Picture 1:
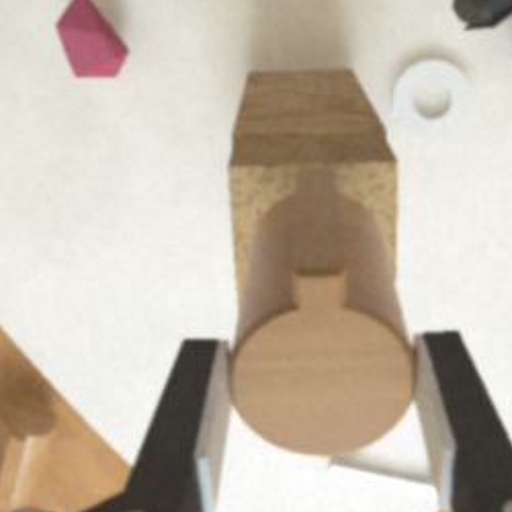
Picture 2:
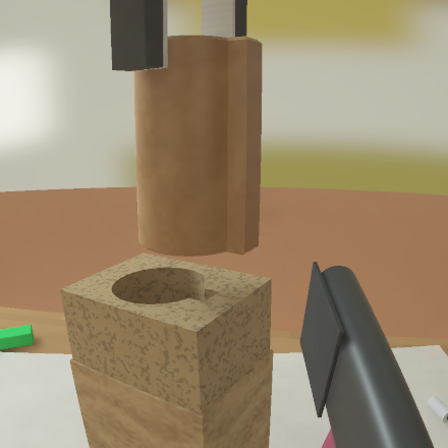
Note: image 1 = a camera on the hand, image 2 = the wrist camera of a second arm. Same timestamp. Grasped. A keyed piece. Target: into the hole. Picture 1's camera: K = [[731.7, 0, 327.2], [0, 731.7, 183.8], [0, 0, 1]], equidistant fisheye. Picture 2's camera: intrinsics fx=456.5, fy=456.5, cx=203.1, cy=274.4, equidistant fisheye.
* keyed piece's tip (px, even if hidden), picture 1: (318, 250)
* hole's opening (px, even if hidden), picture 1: (319, 272)
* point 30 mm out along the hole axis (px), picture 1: (325, 321)
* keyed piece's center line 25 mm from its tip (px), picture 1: (319, 290)
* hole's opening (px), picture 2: (159, 284)
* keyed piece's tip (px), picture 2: (191, 241)
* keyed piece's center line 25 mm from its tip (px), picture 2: (190, 169)
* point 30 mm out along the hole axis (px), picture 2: (153, 205)
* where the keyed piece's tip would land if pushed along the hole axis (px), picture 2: (193, 291)
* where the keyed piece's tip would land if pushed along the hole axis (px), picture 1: (315, 225)
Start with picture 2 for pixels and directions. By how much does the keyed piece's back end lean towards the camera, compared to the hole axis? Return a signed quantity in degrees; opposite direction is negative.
-1
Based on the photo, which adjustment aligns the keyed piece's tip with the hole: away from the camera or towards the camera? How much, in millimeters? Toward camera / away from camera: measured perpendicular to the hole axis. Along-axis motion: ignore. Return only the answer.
9 mm away
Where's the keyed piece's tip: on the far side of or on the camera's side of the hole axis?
camera's side
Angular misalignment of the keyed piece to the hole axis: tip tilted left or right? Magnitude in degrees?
2° left
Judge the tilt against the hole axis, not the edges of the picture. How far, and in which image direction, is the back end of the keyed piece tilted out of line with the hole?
2° to the right
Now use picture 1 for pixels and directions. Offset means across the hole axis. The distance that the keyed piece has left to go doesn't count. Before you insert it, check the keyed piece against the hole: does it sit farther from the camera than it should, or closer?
Closer
